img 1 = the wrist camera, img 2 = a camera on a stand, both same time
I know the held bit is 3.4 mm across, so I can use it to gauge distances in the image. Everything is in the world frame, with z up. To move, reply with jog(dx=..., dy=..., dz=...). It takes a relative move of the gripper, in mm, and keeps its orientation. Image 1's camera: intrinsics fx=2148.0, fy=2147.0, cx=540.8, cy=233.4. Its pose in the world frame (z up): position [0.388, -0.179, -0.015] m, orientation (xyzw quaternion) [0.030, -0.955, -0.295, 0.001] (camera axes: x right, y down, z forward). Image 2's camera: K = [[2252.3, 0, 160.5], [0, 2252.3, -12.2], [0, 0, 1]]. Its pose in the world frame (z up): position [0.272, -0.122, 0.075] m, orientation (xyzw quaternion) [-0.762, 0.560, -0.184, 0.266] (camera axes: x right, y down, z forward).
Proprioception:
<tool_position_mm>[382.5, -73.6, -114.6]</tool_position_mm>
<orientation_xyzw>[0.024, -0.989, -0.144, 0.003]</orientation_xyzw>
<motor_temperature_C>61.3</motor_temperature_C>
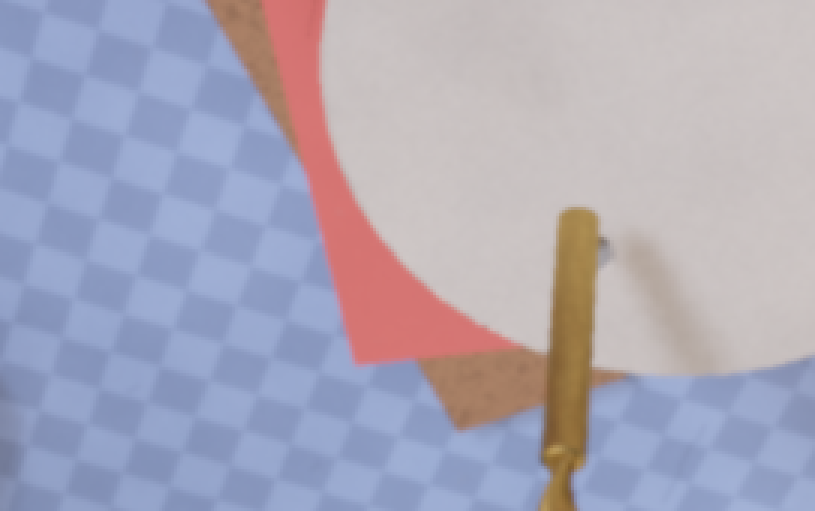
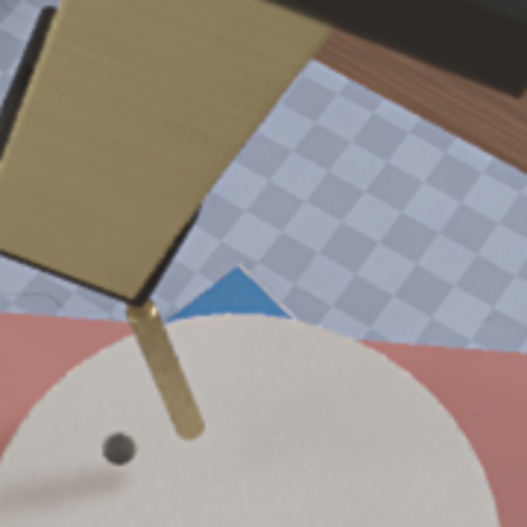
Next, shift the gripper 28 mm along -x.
jog(dx=-28.0, dy=0.0, dz=0.0)

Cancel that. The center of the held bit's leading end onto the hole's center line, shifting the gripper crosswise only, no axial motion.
jog(dx=-1.4, dy=8.3, dz=0.0)
